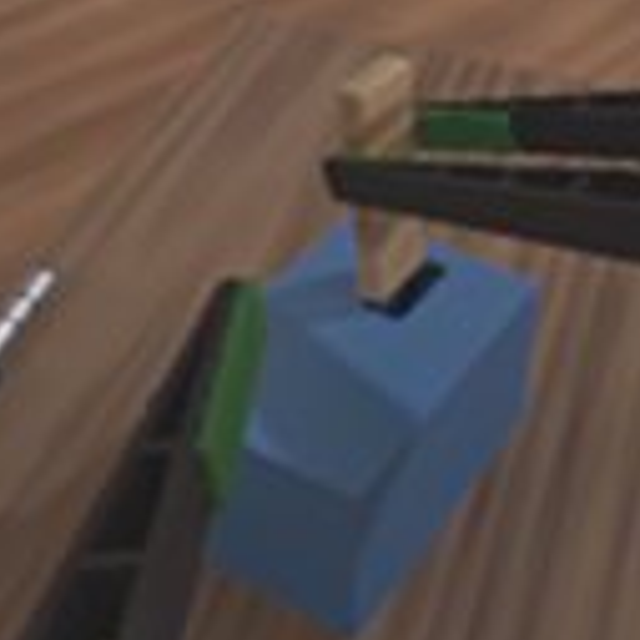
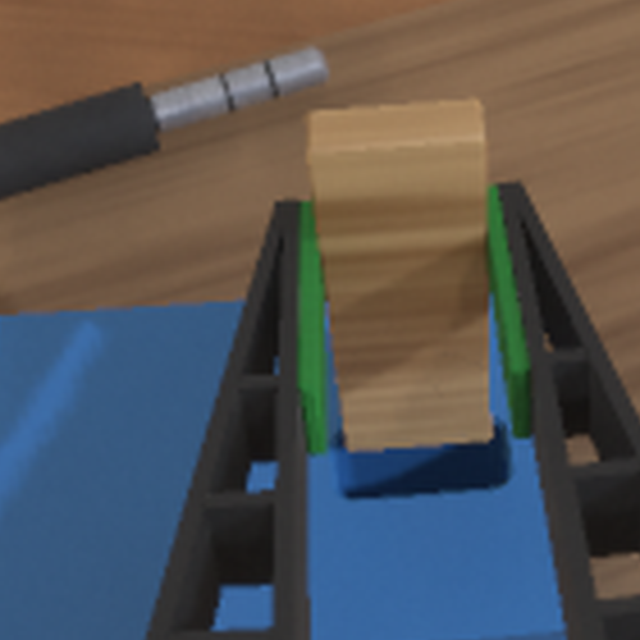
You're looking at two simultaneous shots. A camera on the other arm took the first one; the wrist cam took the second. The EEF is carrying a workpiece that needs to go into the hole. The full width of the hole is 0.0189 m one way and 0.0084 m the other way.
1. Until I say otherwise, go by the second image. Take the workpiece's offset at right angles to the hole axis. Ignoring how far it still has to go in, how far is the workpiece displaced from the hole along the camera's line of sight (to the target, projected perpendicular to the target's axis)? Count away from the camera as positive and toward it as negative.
+3.5 mm
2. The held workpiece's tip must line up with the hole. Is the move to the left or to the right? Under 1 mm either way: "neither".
neither
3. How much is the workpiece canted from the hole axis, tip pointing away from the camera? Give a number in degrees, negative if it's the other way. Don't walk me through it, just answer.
-6.7
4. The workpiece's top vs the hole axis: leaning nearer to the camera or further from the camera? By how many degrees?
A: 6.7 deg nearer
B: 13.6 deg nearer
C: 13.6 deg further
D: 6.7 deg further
D
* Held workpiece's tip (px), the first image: (391,279)
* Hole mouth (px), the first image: (406,286)
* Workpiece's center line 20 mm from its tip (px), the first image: (384,197)
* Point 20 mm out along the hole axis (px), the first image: (410,208)
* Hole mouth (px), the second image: (420,458)
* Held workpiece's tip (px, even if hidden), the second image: (417,429)
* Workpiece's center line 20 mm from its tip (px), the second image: (408,317)
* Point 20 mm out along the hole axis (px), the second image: (413,367)
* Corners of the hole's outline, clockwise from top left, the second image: (334,432), (501,418), (509,483), (338,497)
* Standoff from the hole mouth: 0.5 mm
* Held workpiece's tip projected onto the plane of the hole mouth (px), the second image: (417,430)
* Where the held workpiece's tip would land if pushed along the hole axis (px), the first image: (391,280)
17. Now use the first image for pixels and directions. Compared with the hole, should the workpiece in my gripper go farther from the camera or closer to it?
It should go closer to the camera.
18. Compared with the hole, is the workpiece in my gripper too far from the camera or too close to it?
It's too far from the camera.
